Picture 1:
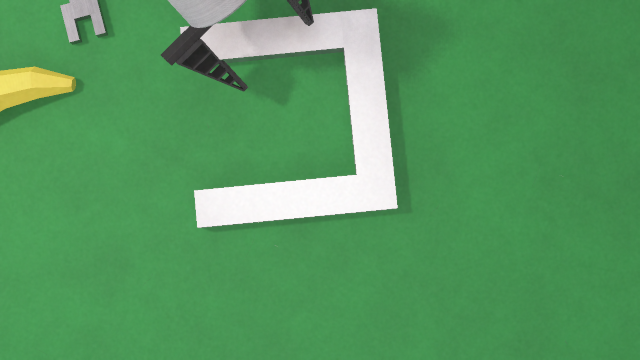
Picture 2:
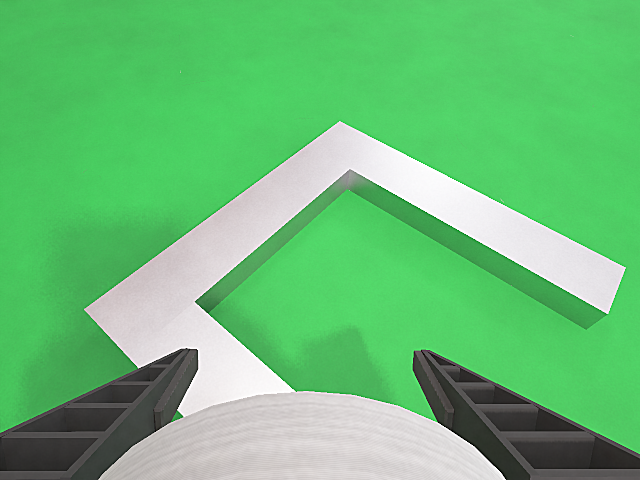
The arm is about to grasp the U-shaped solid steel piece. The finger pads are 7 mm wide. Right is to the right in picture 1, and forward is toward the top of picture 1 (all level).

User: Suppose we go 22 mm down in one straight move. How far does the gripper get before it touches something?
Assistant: About 16 mm
